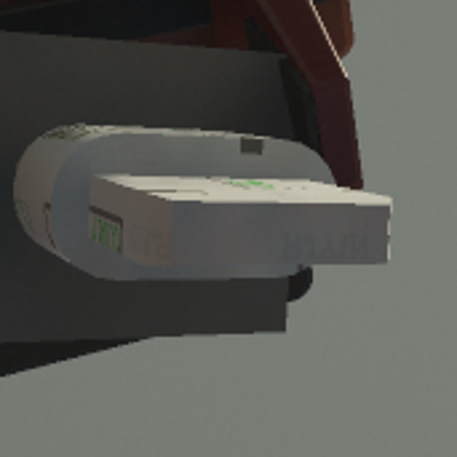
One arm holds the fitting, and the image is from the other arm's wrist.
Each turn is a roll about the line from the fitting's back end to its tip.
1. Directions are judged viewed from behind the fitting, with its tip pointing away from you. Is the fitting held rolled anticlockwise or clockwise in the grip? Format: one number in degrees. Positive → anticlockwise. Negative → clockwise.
16
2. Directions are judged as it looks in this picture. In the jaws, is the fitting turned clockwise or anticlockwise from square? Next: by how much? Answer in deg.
Clockwise, 16°
